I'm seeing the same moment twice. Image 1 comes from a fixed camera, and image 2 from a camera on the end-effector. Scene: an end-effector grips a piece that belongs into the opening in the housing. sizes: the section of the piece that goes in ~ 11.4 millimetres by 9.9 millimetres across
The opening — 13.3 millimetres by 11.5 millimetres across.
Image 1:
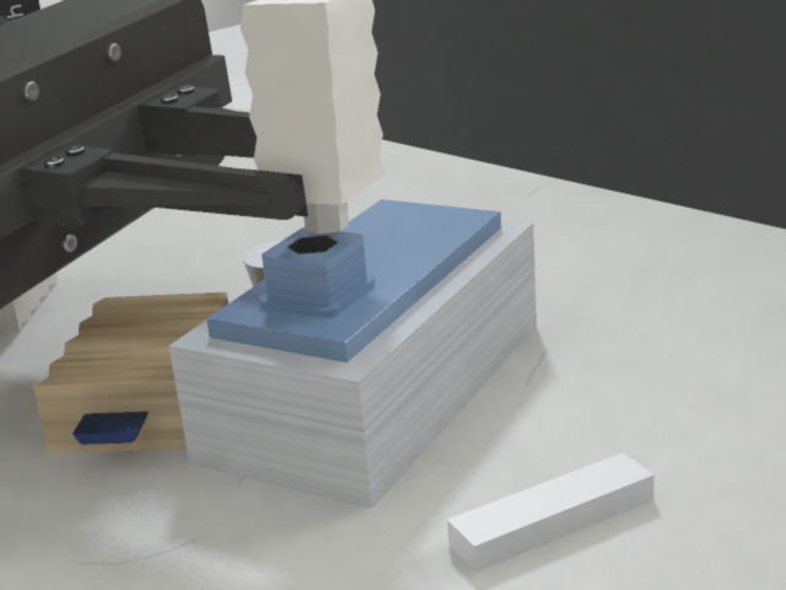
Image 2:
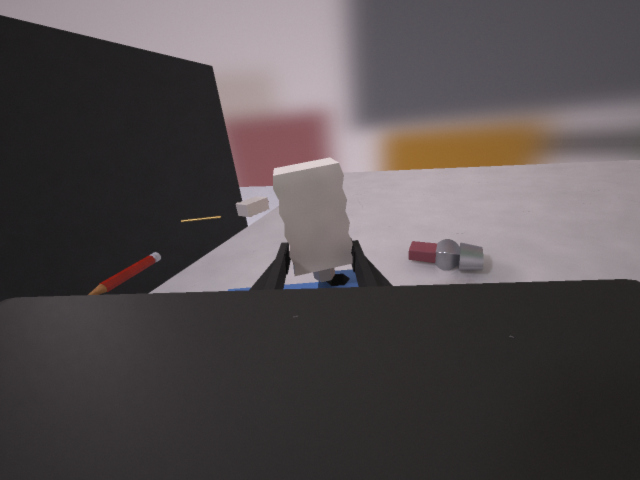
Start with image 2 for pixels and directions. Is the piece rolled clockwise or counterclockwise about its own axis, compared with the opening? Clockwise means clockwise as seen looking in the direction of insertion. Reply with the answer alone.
counterclockwise

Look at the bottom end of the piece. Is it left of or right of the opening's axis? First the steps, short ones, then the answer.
Tip at (324,276), opening at (337,279)
Gap along the axis ≈ 2.2 mm
Pushed straight in, it lands at (325,280)
Its miss has a component of 12.4 px left
Scale that way ≈ 1.89 px/mm
Offset = 12.4 / 1.89 = 6.6 mm
Answer: left

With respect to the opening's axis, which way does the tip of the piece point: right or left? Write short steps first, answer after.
Tip at (324,276)
50 mm back along its center line: (307,183)
If it were straight, that would be at (314,181)
The difference has a component of 7.7 px left
At about 2.22 px/mm, that's 7.7 / 2.22 = 3.5 mm
Its rear end leans asin(3.5 / 50) = 4° that way, so its tip points right
Answer: right

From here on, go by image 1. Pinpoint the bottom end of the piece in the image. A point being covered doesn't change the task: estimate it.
(327,227)

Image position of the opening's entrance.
(312,244)

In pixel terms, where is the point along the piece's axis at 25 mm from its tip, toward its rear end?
(319,131)

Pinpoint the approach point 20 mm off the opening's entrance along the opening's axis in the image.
(303,169)

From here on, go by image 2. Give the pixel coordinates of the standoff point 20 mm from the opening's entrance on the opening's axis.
(334,245)

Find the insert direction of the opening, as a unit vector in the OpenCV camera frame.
[0.10, 0.91, 0.40]

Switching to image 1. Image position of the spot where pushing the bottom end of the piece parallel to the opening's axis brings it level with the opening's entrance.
(328,235)
